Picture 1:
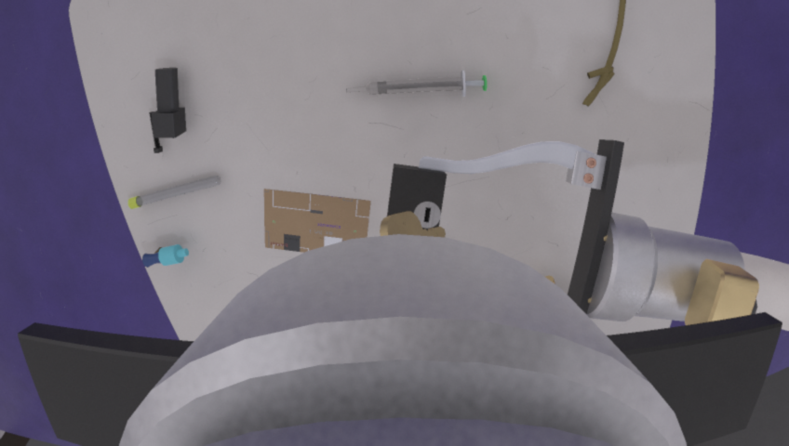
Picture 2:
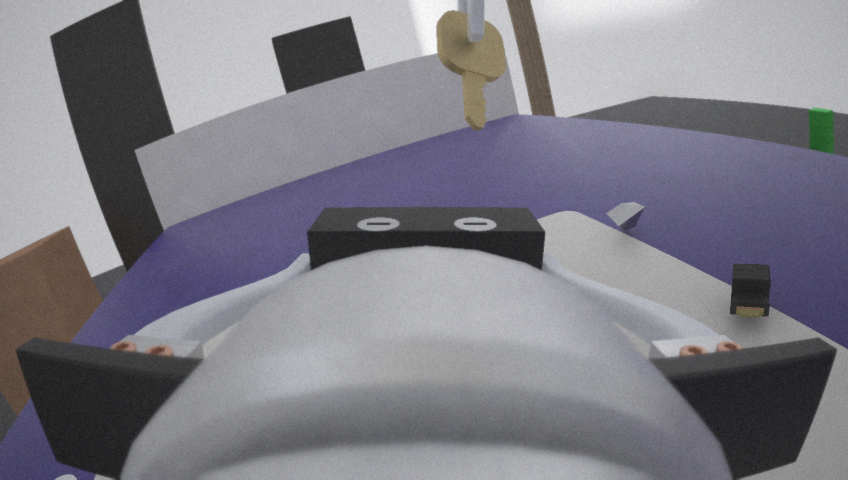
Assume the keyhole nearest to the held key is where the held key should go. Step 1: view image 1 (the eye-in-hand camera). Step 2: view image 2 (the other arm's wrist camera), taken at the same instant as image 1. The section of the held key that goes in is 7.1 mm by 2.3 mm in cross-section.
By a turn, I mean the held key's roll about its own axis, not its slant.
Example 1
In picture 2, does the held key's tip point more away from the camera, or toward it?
Toward
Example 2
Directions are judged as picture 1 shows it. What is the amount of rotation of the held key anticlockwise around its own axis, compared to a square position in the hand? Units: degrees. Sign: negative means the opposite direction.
17
